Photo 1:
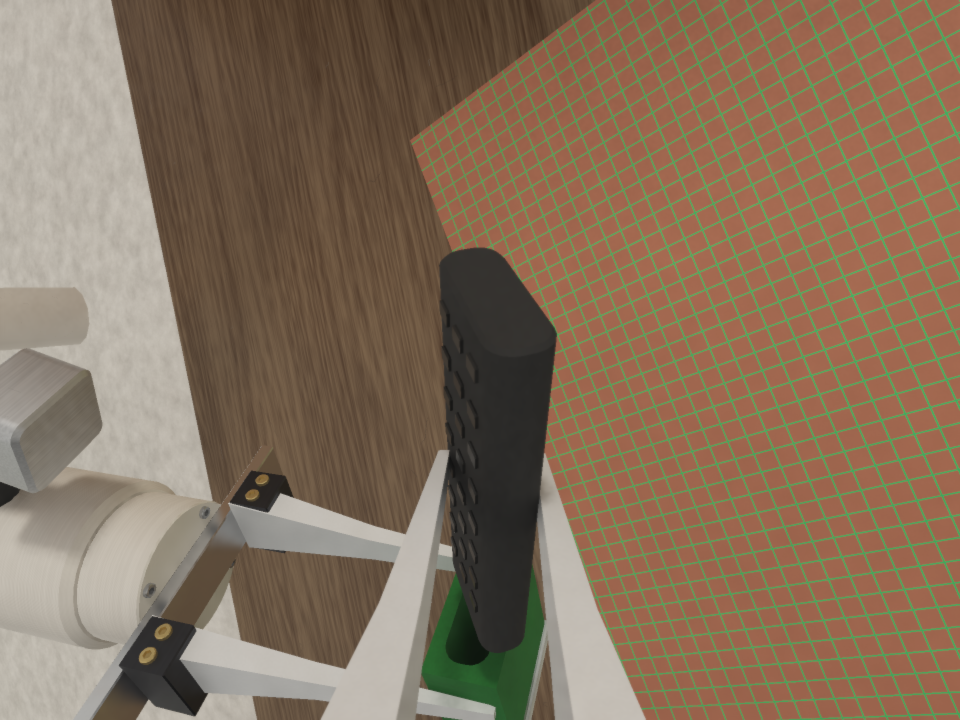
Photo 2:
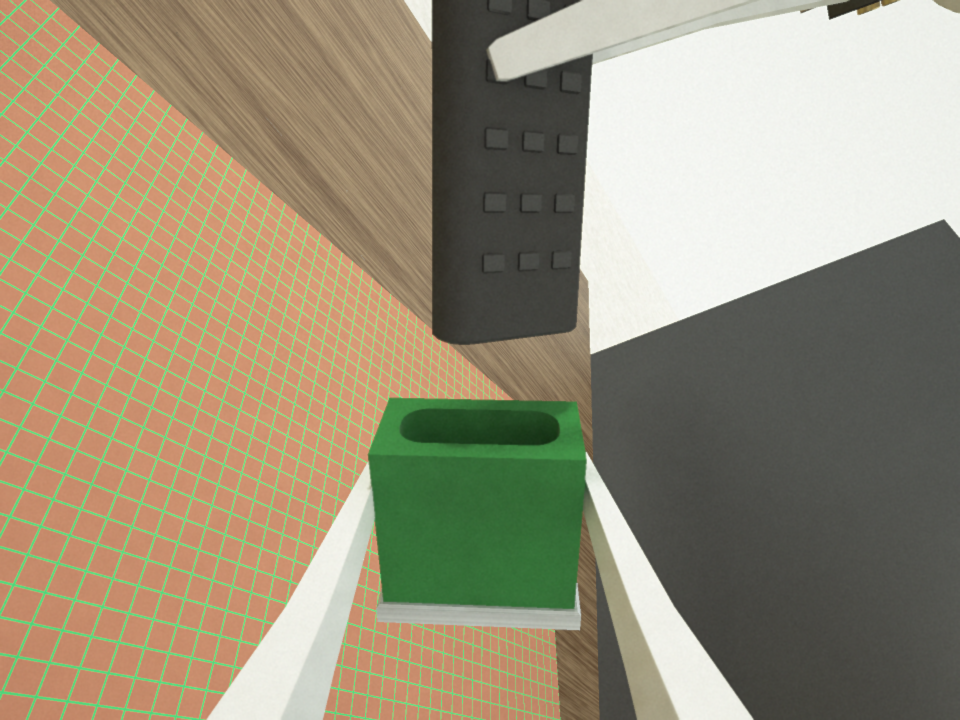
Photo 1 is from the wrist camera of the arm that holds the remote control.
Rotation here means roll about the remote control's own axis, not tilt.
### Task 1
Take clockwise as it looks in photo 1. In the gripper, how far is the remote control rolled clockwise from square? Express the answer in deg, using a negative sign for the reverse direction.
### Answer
-20.8
